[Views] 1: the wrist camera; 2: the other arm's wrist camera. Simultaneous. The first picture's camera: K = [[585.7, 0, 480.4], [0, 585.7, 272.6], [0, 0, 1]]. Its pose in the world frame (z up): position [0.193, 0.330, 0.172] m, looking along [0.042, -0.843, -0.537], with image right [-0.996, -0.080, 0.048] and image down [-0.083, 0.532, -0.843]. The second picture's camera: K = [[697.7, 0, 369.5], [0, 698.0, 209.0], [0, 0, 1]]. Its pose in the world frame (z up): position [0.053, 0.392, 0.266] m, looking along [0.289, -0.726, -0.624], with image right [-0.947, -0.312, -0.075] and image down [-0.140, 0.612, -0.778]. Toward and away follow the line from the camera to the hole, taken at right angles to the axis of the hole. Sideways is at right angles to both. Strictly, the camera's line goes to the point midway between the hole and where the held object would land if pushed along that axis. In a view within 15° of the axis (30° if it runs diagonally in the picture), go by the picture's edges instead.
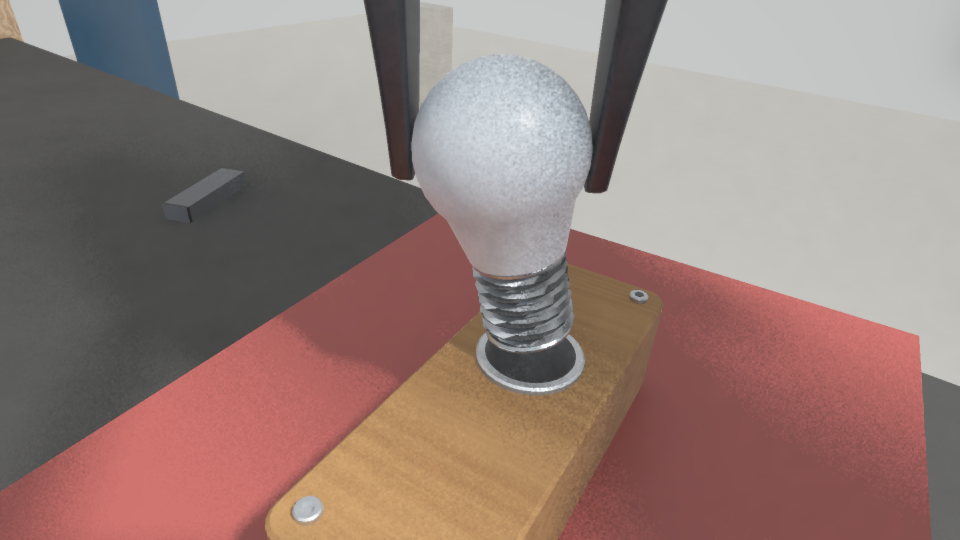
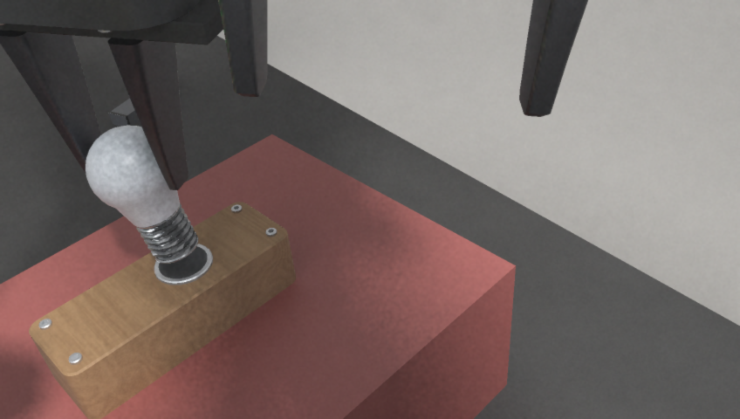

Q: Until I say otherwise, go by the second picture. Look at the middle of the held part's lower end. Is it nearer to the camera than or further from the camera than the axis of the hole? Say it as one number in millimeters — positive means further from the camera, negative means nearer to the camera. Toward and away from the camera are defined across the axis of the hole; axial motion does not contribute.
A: 1
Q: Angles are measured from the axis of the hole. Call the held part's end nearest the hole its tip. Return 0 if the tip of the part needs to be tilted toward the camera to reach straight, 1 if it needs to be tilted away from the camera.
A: 1
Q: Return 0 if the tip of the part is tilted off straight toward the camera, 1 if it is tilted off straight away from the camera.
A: 0
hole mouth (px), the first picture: (530, 351)
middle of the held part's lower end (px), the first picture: (529, 326)
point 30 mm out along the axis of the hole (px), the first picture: (547, 210)
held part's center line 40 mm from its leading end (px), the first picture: (496, 118)
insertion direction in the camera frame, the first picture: [-0.05, 0.84, 0.54]
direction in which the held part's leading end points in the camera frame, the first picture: [0.17, 0.84, 0.52]
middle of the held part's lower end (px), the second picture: (177, 249)
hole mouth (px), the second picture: (183, 261)
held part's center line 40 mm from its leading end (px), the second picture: (124, 155)
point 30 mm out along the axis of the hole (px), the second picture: (161, 195)
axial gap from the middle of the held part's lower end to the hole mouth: 6 mm
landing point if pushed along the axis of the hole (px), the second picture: (181, 261)
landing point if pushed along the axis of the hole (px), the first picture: (526, 350)
